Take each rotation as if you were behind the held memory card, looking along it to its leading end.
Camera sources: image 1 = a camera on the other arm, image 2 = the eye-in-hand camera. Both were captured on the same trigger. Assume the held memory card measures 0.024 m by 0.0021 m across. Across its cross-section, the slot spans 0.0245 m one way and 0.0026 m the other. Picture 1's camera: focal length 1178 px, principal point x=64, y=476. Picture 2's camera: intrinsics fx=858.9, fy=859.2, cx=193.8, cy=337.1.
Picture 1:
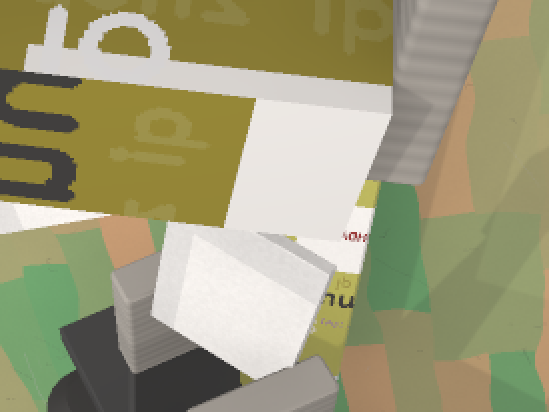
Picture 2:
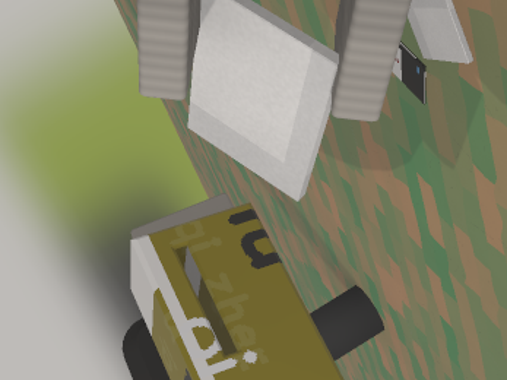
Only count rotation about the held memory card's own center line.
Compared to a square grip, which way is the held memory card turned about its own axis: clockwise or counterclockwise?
Clockwise
